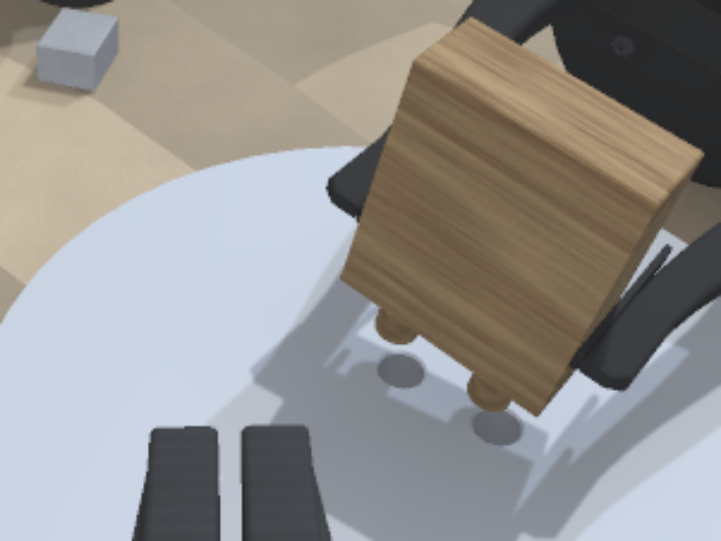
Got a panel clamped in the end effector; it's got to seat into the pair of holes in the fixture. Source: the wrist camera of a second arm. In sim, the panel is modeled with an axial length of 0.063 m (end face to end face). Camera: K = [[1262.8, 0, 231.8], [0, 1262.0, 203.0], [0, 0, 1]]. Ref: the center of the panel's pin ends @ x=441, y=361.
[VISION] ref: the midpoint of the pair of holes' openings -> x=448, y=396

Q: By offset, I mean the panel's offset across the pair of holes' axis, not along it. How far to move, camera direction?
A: 3 mm toward the camera.
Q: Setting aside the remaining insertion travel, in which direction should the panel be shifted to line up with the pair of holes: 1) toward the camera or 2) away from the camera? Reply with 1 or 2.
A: 1
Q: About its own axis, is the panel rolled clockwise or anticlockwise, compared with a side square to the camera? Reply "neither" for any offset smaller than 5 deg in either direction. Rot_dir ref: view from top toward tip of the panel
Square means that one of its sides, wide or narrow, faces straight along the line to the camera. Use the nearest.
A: clockwise
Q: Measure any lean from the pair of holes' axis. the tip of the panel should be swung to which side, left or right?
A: right
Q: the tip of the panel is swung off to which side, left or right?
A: left
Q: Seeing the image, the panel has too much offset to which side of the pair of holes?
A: The left
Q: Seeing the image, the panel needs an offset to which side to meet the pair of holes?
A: The right
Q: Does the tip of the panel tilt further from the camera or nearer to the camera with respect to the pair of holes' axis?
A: further
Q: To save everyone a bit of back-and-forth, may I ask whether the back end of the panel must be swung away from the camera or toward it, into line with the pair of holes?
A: Away
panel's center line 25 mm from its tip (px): x=482, y=271
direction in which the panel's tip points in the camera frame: [-0.16, 0.70, 0.70]
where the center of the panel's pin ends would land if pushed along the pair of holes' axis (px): x=436, y=381
